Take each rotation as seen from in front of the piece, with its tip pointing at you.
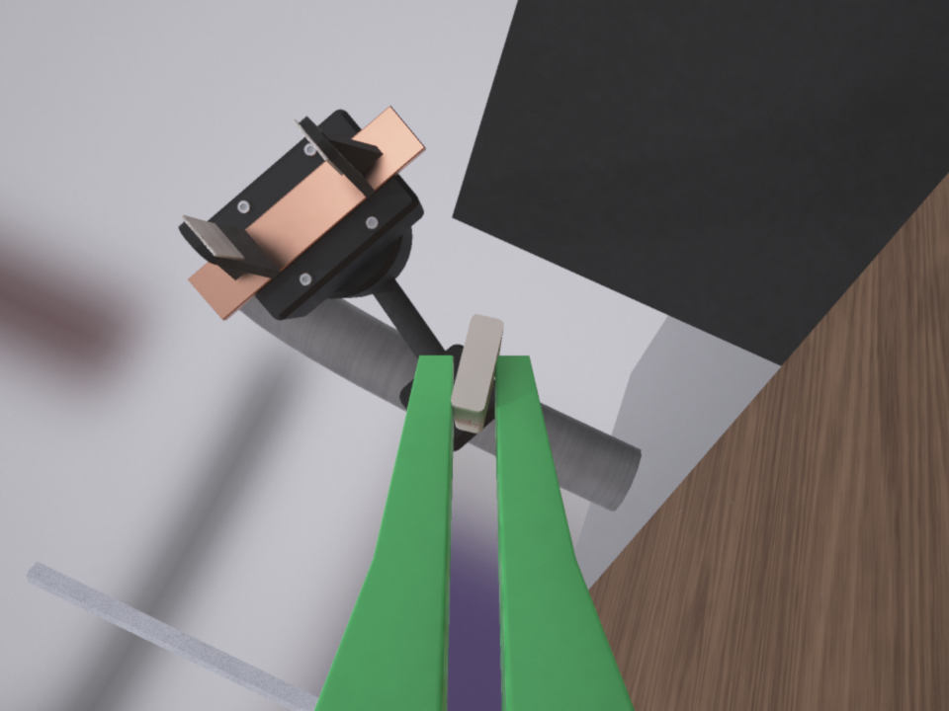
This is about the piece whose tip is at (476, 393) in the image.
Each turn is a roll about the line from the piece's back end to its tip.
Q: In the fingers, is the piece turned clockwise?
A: no
